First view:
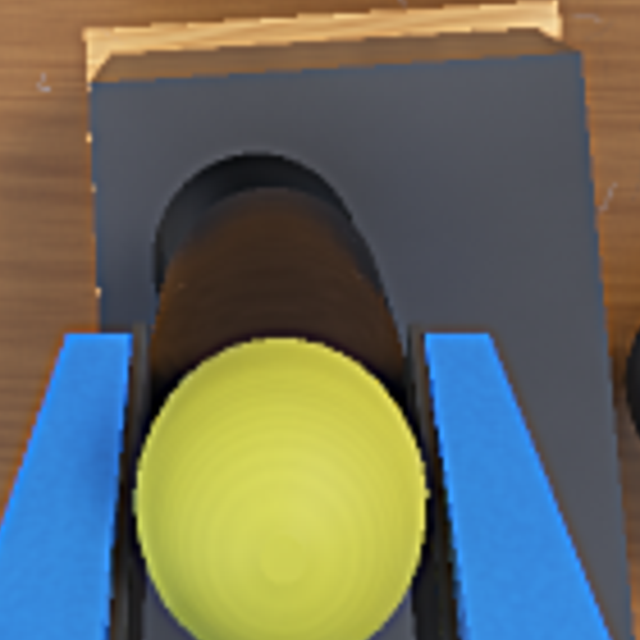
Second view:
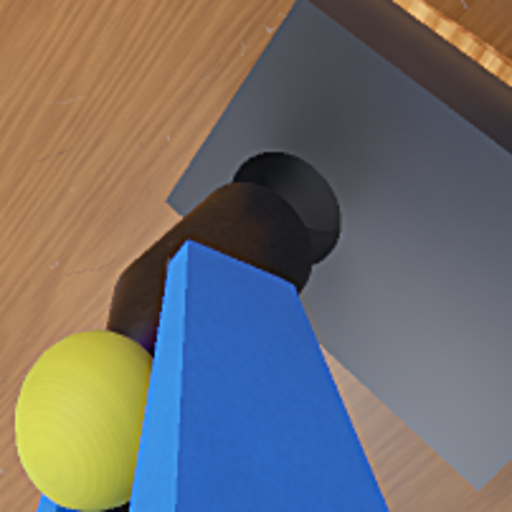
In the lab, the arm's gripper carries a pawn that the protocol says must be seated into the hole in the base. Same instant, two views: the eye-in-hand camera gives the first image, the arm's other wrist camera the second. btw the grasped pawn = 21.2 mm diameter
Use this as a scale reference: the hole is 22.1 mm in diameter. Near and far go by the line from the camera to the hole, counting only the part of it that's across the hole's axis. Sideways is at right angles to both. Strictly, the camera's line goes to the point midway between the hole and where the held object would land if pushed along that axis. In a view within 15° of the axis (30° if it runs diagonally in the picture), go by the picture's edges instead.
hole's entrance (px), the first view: (256,261)
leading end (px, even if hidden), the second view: (254,241)
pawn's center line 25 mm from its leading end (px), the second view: (184,318)
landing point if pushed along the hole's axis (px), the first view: (270,261)

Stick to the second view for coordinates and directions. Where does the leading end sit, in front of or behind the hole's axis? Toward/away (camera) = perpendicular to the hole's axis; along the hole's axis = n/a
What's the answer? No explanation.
in front

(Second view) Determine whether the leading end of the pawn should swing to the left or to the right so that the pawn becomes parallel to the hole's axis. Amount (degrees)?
left, 0.2°
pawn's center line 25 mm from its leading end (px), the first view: (276,384)
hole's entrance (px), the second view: (283,209)
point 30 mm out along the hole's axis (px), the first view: (257,346)
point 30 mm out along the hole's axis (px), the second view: (211,289)
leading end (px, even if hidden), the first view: (272,301)
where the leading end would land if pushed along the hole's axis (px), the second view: (288,204)
